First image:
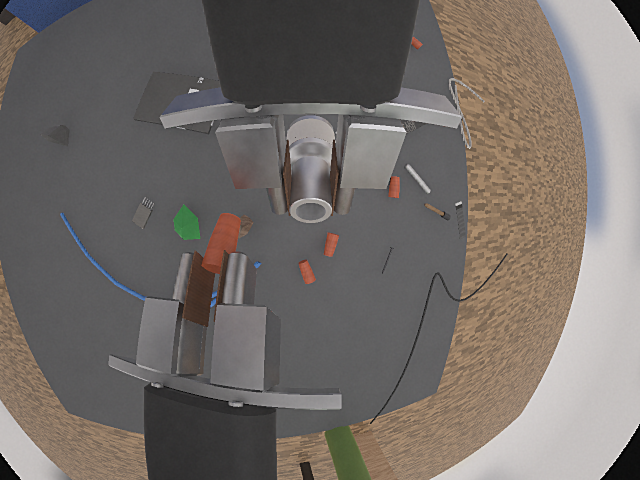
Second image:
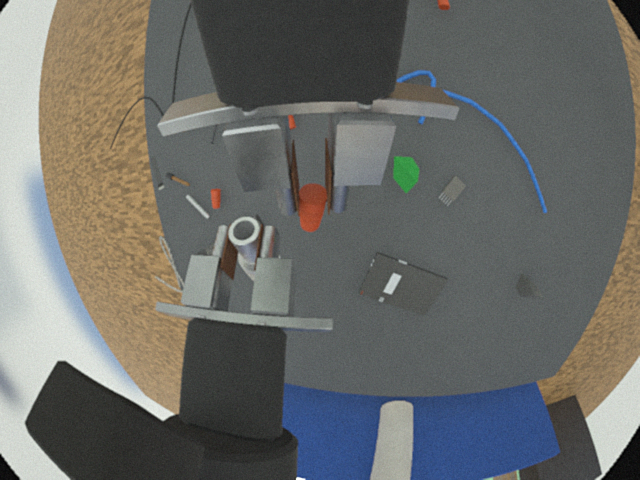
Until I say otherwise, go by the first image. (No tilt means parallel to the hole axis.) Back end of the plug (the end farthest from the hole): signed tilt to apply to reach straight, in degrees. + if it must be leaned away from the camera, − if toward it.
-3°
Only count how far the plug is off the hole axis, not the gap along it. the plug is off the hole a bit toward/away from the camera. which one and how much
away, 12.2 mm
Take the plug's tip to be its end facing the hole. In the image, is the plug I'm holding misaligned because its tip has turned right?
Yes
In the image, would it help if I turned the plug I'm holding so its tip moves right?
No
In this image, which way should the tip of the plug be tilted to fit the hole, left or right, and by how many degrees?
Left, 6 degrees
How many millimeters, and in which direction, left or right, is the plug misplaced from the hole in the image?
37.2 mm, left
